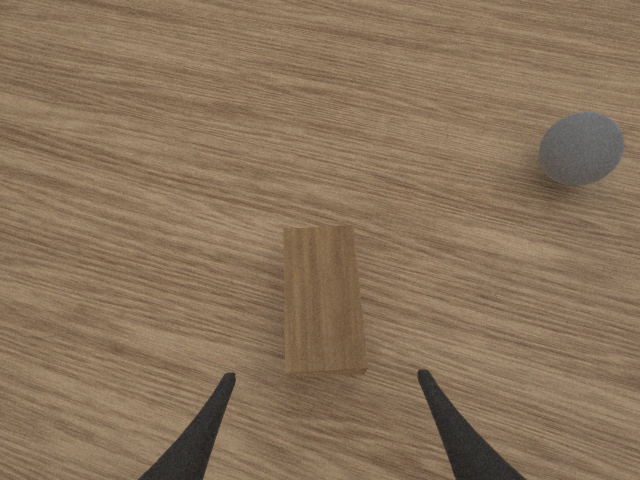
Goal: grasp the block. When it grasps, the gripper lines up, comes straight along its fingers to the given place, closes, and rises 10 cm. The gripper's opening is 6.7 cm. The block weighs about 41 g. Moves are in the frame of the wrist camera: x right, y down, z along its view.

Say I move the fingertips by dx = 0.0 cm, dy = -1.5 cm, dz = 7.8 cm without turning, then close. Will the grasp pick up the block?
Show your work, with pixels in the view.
Open fingertips: (265, 303) and (383, 300)
Their height above the table: 0.7 cm
Way in: clear.
The fingers overlap it by 2.0 cm from their tips.
Width at the pads: 4.0 cm
Once gripped, the pads press on it head-on.
Weight: about 41 g
Center of mass: (322, 298)
The pads can hold that.
Answer: Yes.
